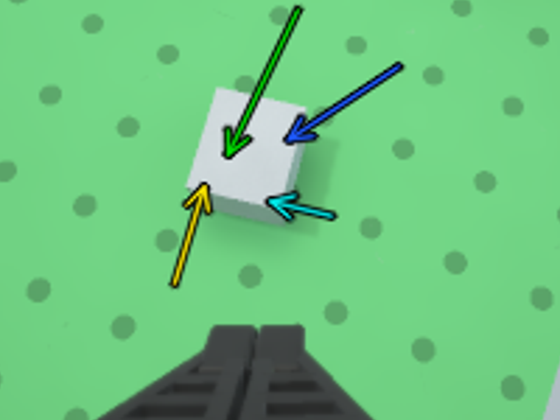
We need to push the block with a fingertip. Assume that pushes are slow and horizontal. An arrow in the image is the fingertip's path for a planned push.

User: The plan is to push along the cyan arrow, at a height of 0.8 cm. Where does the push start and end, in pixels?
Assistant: From (332, 216) to (270, 201)

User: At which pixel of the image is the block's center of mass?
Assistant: (251, 158)

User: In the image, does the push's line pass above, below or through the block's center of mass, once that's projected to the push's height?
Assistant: Below it

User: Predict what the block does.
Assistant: It slides, and turns clockwise by about 25° (seen from above).
